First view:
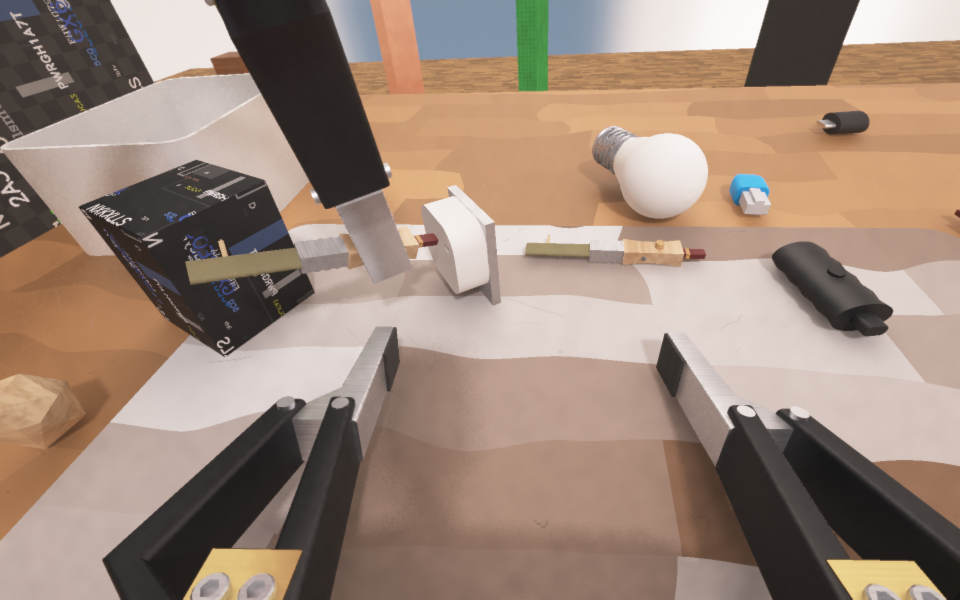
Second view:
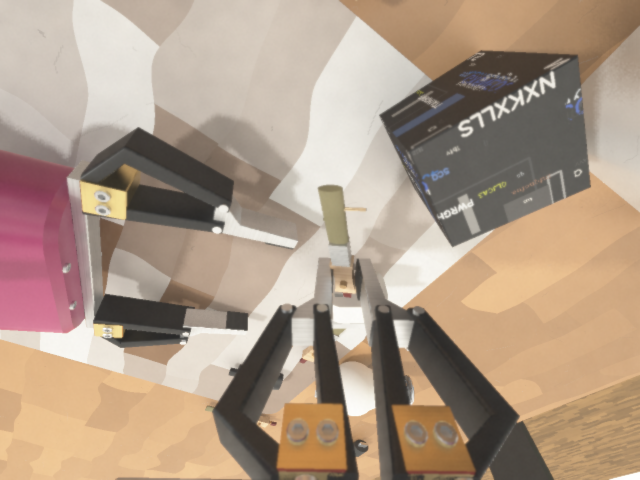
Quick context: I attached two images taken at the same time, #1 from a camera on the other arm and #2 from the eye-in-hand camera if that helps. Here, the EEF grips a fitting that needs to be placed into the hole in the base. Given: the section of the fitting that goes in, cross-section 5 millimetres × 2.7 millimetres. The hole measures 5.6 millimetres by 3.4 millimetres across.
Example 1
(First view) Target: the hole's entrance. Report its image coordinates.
(447, 249)

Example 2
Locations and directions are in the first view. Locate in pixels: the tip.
(436, 238)

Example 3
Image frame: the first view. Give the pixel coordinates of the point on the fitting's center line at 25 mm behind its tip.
(380, 246)

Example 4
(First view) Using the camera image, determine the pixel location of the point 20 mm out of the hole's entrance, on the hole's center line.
(402, 263)

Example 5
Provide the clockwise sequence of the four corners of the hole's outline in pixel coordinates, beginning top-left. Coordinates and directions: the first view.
(444, 242), (449, 248), (450, 255), (445, 249)

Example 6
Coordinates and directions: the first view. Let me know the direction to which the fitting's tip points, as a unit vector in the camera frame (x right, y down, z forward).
[0.82, -0.20, 0.54]

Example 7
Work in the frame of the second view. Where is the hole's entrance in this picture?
(339, 295)

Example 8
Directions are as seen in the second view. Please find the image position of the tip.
(347, 295)

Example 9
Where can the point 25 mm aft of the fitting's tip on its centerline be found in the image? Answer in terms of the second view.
(344, 274)

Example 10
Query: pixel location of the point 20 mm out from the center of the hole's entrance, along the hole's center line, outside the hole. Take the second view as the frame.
(339, 272)

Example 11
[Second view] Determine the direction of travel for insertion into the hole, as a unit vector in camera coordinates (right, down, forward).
[0.03, 0.82, 0.57]

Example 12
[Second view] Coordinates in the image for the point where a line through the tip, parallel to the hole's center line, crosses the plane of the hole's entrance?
(347, 298)

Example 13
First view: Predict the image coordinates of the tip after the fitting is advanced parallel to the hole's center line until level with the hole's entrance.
(441, 237)

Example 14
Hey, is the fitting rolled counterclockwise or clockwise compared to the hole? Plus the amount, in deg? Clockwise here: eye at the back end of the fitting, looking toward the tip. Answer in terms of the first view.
Can't tell exactly from this view: probably between 28° clockwise and 7° counterclockwise. I'd look again from closer, or from another side.

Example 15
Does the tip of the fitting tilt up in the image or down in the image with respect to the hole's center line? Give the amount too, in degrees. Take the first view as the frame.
Down, 9°

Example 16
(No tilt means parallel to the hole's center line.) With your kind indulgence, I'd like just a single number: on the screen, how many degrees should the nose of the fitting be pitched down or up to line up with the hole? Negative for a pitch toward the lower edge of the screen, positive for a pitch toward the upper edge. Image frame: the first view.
+9°

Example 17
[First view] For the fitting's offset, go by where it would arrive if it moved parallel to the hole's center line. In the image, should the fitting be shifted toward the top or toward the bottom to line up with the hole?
Toward the bottom

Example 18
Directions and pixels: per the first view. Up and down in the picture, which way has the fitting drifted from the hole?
Up

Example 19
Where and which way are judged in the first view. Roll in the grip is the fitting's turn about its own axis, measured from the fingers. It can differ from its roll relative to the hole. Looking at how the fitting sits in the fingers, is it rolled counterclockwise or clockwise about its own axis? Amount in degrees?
Hard to tell from this view: probably between 28° clockwise and 6° counterclockwise. I'd look again from closer, or from another side.

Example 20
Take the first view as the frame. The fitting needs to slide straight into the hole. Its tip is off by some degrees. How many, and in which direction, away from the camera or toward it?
14 degrees, away from the camera.

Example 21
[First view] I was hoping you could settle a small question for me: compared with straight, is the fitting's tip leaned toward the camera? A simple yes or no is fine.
No

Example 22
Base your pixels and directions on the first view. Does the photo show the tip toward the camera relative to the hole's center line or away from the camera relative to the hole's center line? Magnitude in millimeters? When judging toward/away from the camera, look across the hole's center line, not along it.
Away, 2.7 mm

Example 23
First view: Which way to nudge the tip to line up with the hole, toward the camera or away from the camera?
Toward

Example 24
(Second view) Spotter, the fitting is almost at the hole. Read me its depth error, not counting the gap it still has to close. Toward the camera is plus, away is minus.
+2.8 mm

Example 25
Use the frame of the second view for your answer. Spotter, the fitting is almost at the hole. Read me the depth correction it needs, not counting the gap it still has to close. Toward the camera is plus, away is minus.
-2.8 mm

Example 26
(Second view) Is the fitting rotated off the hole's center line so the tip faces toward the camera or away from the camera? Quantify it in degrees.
Away, 16°

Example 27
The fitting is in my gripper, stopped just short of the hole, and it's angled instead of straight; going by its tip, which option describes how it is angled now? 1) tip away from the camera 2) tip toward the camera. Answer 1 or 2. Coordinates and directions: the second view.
1
